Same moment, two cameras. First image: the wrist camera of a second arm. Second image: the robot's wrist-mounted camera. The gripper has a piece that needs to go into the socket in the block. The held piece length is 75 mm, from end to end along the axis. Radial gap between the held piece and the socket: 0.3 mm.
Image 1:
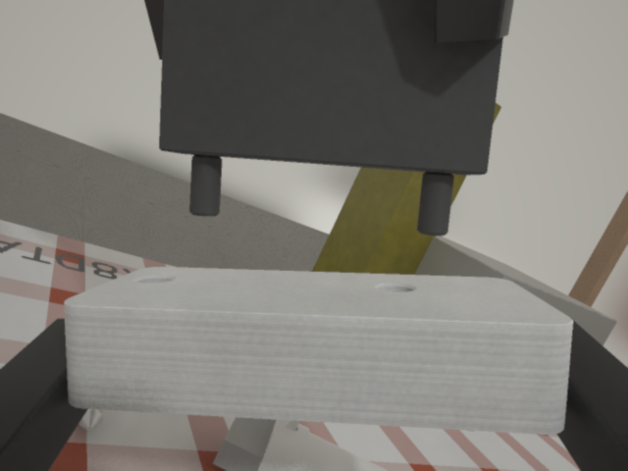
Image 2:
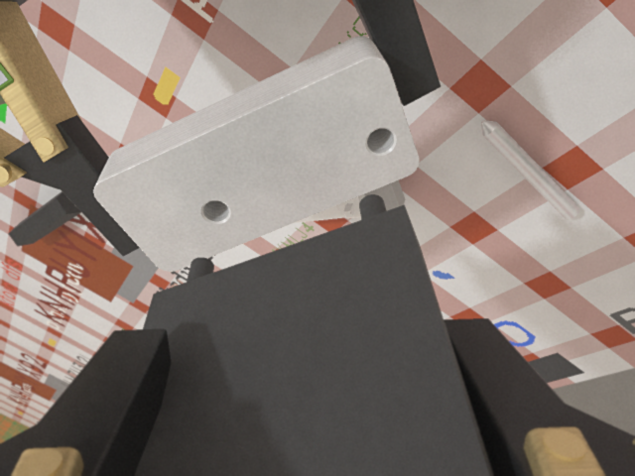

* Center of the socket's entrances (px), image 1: [273, 282]
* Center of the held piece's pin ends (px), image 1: [316, 224]
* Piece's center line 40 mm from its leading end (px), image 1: [332, 12]
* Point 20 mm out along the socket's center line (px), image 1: [273, 174]
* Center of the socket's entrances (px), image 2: [295, 178]
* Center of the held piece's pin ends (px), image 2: [283, 235]
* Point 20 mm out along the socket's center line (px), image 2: [301, 226]
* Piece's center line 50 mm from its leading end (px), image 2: [279, 429]
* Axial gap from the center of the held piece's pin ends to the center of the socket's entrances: 10.4 mm
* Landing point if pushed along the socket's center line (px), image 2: [281, 210]
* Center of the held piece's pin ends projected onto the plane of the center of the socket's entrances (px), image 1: [315, 276]

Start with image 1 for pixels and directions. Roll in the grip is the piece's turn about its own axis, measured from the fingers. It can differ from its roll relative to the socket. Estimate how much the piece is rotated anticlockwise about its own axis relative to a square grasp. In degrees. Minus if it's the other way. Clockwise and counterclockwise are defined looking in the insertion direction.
23

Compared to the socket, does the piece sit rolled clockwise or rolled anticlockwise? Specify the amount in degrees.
0°

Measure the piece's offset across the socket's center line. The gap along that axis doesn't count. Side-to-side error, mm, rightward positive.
8.1 mm

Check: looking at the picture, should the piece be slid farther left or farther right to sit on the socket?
Farther left

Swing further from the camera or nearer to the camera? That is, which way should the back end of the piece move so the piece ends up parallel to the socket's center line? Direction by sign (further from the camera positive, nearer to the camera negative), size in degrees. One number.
0

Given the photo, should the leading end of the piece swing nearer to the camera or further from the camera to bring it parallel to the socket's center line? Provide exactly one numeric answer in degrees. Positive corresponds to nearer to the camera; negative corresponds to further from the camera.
0

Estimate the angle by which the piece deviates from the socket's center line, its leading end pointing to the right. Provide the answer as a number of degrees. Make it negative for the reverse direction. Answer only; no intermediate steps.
-3

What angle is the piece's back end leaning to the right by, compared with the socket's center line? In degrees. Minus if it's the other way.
3

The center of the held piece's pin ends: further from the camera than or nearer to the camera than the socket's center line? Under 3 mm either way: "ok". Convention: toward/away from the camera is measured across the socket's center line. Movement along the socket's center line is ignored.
Further

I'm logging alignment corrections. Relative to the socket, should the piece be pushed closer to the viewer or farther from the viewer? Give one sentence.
It should be pushed closer to the viewer.
